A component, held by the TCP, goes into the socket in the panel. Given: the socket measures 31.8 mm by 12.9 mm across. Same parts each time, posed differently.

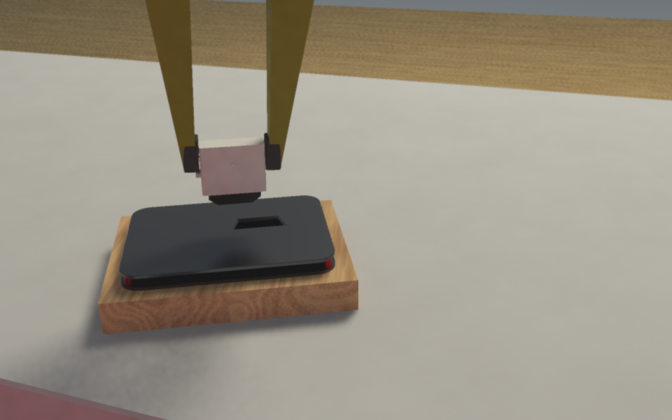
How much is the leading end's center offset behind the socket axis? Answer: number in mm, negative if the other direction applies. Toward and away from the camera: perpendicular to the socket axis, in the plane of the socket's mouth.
-8.0
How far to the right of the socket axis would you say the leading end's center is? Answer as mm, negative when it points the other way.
-13.2
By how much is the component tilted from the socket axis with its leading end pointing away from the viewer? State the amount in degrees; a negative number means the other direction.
0
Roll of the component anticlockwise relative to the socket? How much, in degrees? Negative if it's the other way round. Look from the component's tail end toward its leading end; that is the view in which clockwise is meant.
3

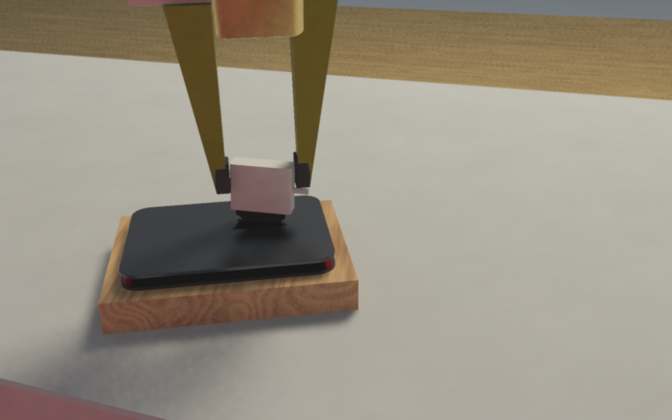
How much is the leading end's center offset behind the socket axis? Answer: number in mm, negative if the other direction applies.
0.1
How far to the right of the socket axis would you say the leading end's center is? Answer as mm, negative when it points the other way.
2.8
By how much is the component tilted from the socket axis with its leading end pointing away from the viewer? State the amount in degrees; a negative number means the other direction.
-1
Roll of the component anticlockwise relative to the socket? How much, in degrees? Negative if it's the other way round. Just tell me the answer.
-16

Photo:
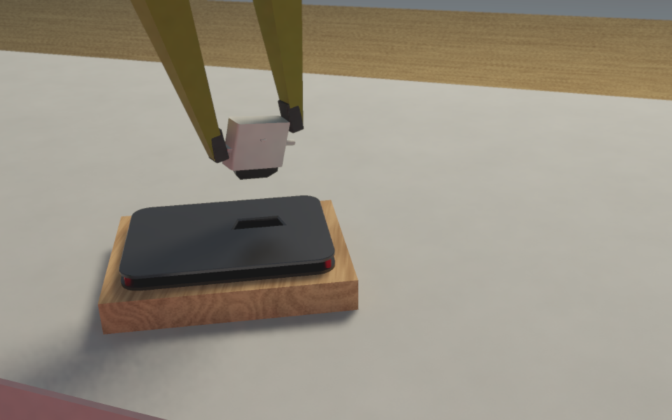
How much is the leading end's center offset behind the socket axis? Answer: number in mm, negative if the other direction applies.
14.4
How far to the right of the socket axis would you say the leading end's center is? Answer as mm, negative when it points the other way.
-2.6
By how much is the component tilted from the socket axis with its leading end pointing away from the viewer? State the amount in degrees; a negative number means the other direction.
0
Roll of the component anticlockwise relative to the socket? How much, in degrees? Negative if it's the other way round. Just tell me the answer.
29

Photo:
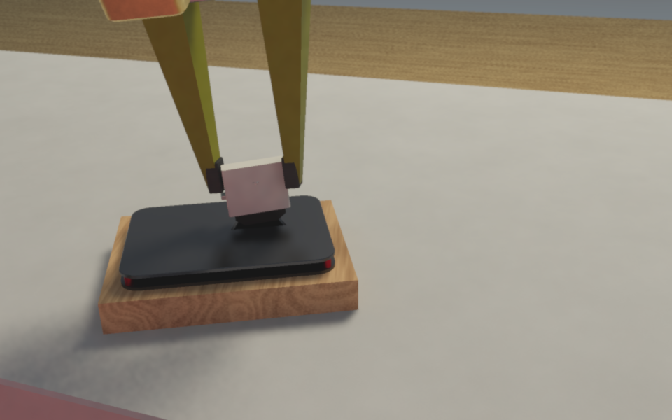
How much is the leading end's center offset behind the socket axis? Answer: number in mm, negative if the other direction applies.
-1.6
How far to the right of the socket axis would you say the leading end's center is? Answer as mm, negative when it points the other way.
1.9
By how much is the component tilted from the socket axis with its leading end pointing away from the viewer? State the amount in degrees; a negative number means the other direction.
-5
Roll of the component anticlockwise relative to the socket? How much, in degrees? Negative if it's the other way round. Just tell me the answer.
2

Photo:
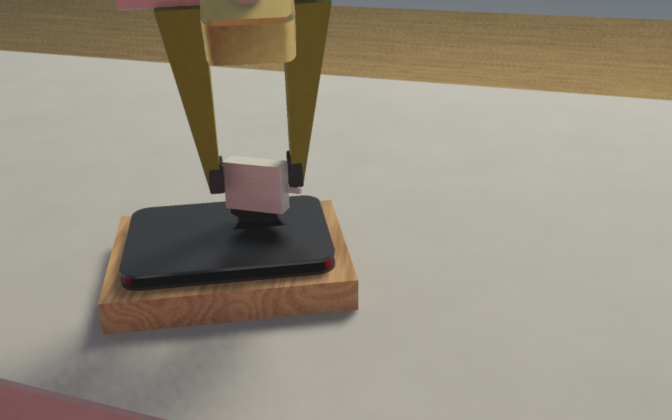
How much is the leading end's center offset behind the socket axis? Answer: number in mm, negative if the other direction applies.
-2.4
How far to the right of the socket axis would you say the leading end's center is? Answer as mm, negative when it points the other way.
0.1
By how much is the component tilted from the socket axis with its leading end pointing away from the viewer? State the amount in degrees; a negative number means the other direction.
-3
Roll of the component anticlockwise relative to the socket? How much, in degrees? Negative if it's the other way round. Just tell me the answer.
-26

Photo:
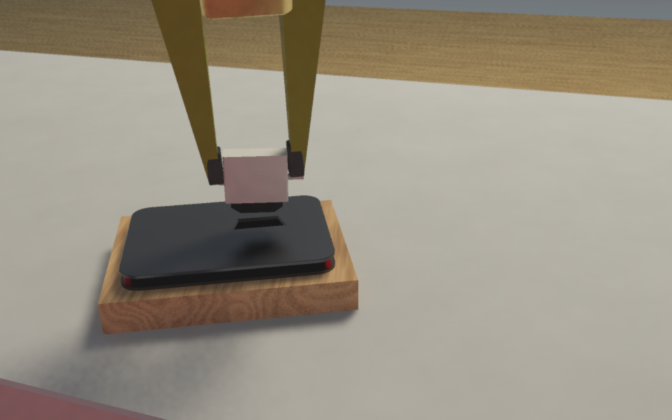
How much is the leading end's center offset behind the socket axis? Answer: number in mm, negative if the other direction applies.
-6.4
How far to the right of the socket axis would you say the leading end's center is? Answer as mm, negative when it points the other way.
0.0
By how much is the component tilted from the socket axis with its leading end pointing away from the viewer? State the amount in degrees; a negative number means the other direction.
0
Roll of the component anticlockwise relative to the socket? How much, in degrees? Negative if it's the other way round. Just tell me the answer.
-4

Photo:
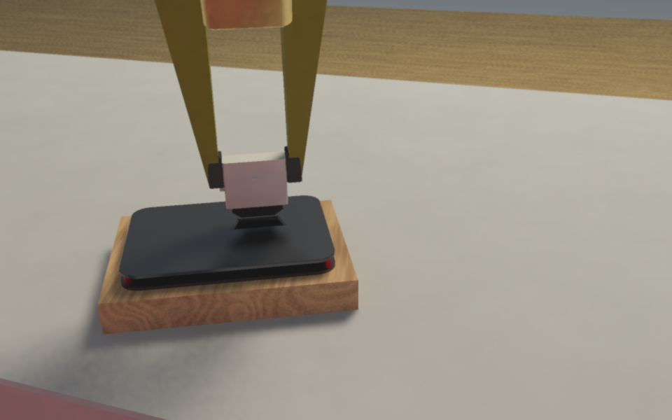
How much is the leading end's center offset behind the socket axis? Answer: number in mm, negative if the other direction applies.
0.0
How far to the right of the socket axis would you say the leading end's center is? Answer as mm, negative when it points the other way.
0.0
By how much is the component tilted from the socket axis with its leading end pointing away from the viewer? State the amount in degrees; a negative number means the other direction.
0
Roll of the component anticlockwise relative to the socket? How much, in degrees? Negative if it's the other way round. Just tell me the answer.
0

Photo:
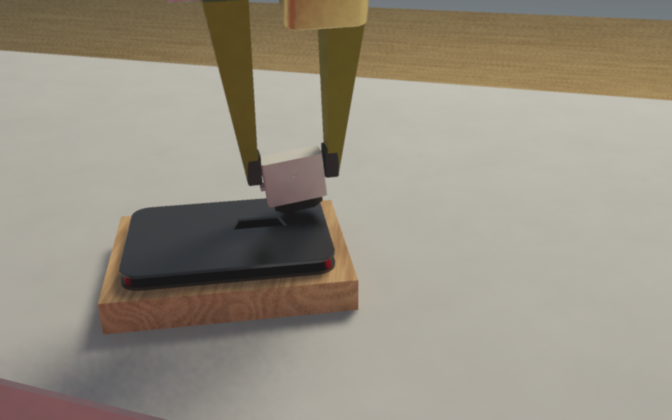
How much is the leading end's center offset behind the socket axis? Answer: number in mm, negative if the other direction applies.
14.3
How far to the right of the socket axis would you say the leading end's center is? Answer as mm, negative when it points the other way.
25.8
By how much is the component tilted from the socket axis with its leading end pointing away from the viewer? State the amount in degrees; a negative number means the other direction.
5
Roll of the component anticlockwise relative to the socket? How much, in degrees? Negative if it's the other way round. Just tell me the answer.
5
